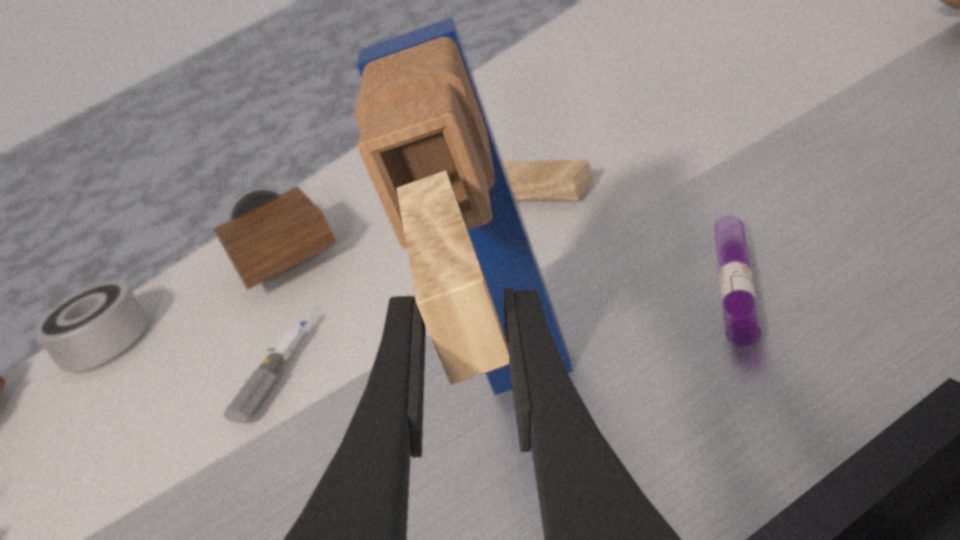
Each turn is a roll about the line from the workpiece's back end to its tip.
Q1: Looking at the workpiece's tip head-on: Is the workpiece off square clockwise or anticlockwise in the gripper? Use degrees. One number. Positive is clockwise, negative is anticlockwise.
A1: 16
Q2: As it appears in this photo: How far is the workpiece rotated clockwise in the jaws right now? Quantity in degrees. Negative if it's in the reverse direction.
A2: -16
